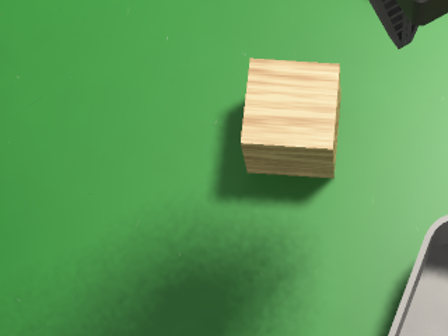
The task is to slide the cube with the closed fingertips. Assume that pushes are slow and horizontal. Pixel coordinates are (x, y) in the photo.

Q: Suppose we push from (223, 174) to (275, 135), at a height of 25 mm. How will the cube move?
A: It slides along with almost no turn.
